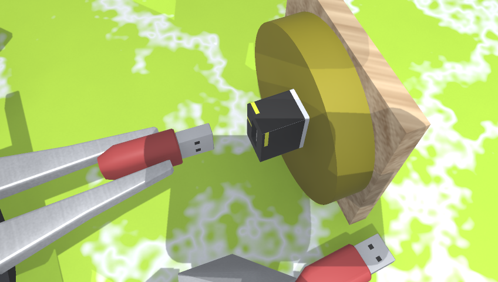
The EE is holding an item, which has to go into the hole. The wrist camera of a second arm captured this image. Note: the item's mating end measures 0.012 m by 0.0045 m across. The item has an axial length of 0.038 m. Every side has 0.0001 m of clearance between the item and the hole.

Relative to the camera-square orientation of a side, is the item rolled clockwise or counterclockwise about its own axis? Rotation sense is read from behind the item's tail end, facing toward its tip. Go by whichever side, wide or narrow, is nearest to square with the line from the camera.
Counterclockwise

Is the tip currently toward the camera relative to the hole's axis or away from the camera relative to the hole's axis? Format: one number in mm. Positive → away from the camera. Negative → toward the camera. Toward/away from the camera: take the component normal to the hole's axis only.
2.0

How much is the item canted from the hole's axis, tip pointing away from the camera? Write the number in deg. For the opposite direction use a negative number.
-1

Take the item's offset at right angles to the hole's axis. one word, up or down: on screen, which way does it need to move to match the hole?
down

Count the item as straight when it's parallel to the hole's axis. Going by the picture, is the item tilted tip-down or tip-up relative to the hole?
tip-down

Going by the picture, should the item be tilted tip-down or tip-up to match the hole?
tip-up

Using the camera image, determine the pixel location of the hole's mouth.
(254, 134)

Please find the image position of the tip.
(211, 136)

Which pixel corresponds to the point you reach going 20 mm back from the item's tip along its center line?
(155, 152)

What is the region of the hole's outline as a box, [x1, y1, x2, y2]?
[251, 119, 257, 147]

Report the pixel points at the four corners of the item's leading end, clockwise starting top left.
(208, 122), (212, 133), (214, 149), (210, 139)

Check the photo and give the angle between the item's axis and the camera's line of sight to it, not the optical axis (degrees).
84

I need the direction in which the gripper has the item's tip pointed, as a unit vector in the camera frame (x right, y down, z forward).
[0.94, -0.28, 0.17]

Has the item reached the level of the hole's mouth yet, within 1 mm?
No

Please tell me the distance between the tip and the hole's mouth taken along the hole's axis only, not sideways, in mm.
14.2

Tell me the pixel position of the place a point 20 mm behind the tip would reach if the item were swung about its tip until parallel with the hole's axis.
(156, 155)

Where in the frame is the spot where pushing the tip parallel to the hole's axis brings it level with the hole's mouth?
(249, 123)
